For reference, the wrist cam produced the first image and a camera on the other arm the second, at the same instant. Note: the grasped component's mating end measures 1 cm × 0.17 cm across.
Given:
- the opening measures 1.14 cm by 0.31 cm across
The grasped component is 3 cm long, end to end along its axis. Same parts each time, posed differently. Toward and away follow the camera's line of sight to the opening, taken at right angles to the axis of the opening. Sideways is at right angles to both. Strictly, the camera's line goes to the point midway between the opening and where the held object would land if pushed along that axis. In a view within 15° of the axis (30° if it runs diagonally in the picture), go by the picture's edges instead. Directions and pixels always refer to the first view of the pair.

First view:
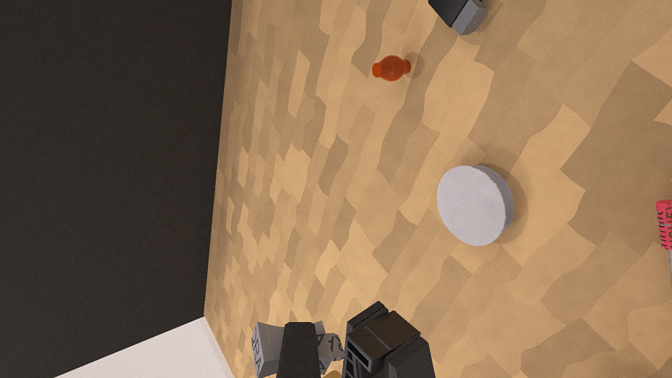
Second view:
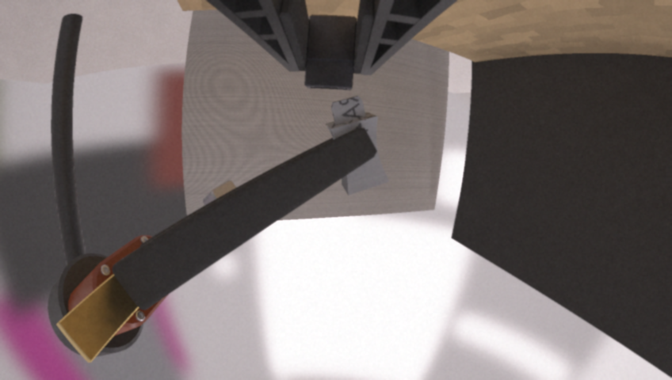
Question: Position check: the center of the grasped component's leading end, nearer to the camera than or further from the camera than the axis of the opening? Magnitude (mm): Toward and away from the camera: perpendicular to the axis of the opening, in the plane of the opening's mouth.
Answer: Further, 2.7 mm
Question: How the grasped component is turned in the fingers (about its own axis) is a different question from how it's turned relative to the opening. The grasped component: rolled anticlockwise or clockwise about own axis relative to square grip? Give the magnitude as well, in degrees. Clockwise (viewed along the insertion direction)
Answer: Clockwise, 10°
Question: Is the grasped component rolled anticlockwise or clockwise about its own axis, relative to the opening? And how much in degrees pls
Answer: Clockwise, 12°
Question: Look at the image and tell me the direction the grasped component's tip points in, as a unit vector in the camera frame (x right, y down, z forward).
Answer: [0.91, 0.10, 0.41]

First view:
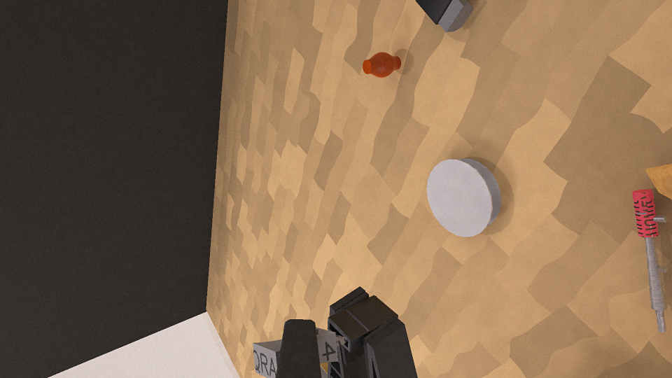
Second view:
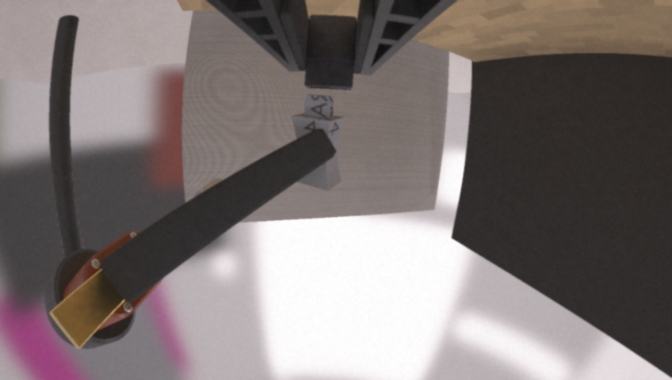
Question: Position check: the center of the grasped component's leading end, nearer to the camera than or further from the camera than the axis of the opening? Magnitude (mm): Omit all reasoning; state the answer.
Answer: Nearer, 3.9 mm
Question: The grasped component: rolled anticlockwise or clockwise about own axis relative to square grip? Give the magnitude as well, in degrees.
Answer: Anticlockwise, 28°
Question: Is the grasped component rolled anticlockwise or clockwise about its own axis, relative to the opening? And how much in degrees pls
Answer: Anticlockwise, 28°
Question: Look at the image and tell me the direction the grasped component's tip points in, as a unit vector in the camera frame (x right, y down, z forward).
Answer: [0.79, -0.06, 0.62]
